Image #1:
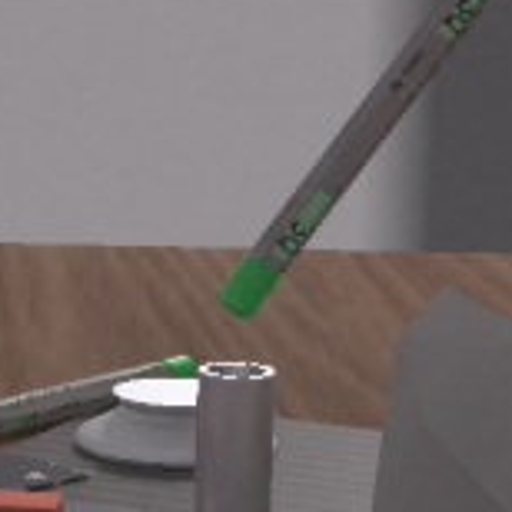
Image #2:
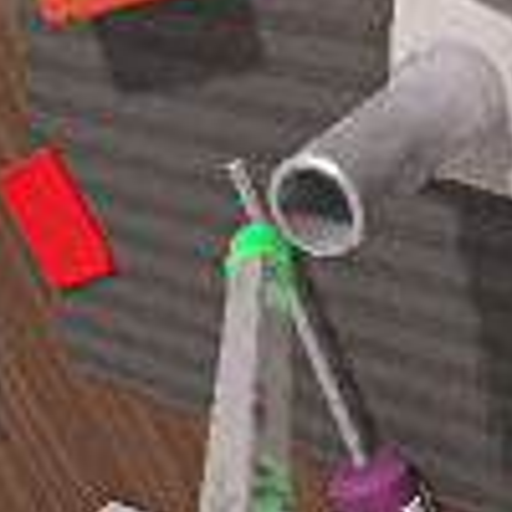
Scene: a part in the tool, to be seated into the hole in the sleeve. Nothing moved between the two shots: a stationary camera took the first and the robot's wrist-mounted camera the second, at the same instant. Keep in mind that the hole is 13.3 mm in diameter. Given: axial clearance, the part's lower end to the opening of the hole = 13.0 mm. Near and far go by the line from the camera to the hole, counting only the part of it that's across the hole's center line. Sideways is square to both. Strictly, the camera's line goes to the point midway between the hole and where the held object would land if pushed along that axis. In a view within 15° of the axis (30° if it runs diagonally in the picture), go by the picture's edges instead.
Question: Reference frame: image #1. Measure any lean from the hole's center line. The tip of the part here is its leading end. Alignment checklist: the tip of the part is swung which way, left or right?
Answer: left
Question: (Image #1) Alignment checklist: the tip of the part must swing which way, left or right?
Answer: right
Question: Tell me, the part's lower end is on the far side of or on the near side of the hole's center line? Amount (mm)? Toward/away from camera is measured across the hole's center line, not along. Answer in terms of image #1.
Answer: Near side, 0.6 mm
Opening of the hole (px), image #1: [236, 370]
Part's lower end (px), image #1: [231, 309]
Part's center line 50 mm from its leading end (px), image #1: [375, 118]
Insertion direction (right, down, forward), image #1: [-0.03, 0.99, 0.10]
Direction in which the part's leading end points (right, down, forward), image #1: [-0.59, 0.80, 0.09]
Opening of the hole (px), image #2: [313, 208]
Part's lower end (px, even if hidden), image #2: [260, 251]
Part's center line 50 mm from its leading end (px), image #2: [252, 391]
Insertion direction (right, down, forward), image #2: [0.62, -0.37, 0.69]
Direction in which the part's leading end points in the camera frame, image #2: [0.12, -0.21, 0.97]
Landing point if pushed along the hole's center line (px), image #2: [307, 213]
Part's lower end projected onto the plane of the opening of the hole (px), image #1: [229, 370]
